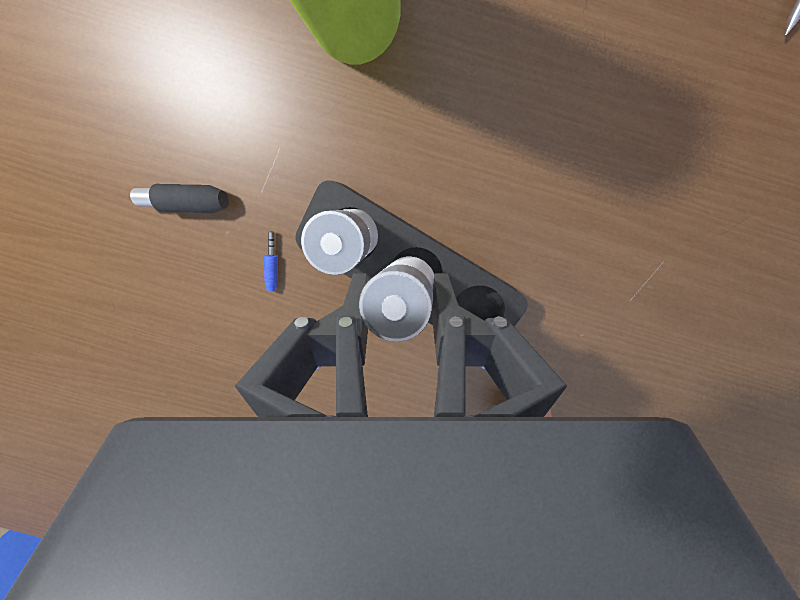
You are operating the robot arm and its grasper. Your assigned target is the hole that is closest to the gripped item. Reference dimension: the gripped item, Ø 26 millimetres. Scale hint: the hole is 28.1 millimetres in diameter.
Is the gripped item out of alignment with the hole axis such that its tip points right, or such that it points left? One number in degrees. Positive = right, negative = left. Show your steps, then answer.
Tip at (409, 282)
50 mm back along its center line: (394, 307)
If it were straight, that would be at (404, 315)
The difference has a component of 10.3 px left
At about 2.82 px/mm, that's 10.3 / 2.82 = 3.7 mm
Its tail end leans asin(3.7 / 50) = 4° that way, so its tip points right
=> 4
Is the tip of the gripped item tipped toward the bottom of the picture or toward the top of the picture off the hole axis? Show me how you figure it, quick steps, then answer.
Tip at (409, 282)
50 mm back along its center line: (394, 307)
If it were straight, that would be at (404, 315)
The difference has a component of 7.5 px toward the top of the picture
At about 2.68 px/mm, that's 7.5 / 2.68 = 2.8 mm
Its tail end leans asin(2.8 / 50) = 3° that way, so its tip points toward the bottom of the picture
=> Down
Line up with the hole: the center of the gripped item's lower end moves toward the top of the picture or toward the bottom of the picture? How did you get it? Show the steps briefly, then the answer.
Tip at (409, 282), hole at (416, 273)
Gap along the axis ≈ 8.6 mm
Pushed straight in, it lands at (410, 278)
Its miss has a component of 4.6 px toward the bottom of the picture
Scale that way ≈ 1.85 px/mm
Offset = 4.6 / 1.85 = 2.5 mm
=> Up
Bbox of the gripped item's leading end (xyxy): [384, 256, 435, 306]
